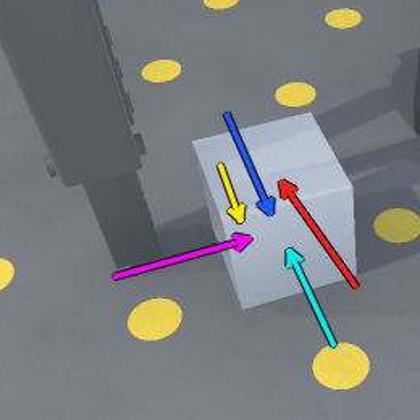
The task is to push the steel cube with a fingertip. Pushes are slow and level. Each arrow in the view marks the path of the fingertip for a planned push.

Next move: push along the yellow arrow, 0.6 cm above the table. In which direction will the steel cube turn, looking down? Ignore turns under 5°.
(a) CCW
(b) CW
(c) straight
a
